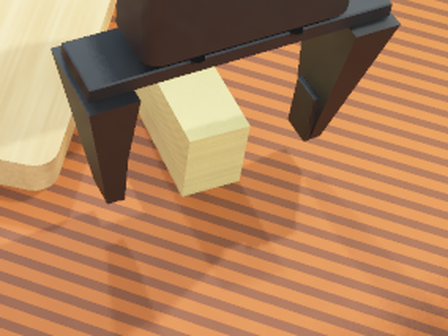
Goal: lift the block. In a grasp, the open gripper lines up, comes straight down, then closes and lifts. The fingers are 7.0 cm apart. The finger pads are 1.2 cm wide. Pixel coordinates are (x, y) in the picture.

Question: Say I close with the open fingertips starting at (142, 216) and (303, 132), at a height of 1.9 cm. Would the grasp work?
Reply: No
